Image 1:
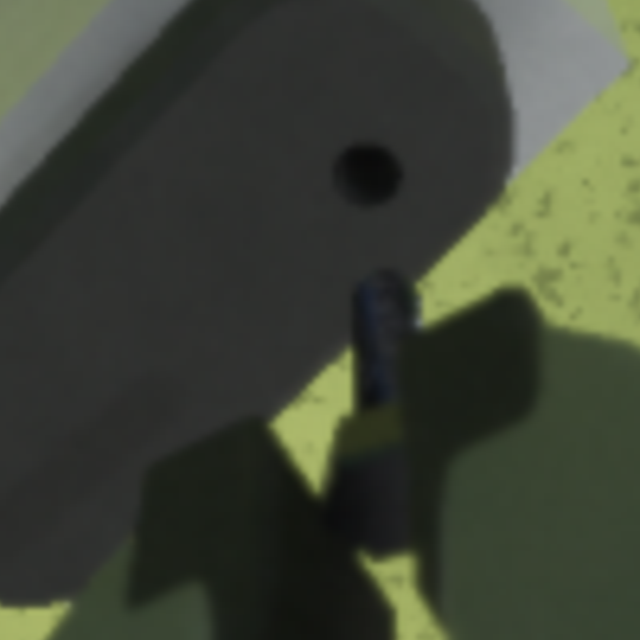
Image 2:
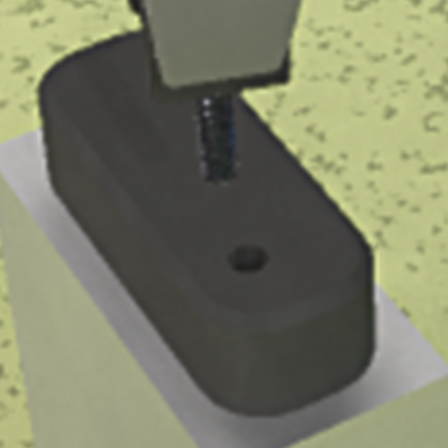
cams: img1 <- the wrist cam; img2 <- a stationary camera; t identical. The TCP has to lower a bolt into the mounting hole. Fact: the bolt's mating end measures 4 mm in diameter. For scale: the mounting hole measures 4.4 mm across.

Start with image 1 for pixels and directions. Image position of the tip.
x=386, y=299

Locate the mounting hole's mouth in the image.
x=366, y=175

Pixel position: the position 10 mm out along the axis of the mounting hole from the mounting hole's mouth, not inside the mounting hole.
x=367, y=242

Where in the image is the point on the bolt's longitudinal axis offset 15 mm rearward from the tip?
x=391, y=435

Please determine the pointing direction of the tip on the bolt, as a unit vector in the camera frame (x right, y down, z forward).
[0.00, -0.36, 0.93]

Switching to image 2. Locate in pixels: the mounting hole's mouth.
x=248, y=258

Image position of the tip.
x=219, y=172

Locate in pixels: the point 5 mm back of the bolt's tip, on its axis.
x=216, y=136

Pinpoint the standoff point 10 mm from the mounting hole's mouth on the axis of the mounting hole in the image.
x=243, y=190

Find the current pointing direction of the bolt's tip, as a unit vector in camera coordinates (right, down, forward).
[0.04, 0.74, 0.67]

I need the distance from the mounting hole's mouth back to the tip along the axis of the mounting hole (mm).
13

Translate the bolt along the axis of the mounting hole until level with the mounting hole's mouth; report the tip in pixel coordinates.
x=226, y=261

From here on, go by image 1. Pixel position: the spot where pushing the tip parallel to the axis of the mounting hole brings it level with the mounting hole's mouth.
x=383, y=207

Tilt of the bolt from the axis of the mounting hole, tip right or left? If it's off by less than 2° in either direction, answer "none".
none

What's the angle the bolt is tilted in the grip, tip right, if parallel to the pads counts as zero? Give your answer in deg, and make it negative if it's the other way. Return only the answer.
+1.5

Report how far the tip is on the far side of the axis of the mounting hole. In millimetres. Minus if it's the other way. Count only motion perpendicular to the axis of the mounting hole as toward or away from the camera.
+2

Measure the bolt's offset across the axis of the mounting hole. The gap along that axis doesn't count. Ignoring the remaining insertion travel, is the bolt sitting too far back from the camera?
Yes.
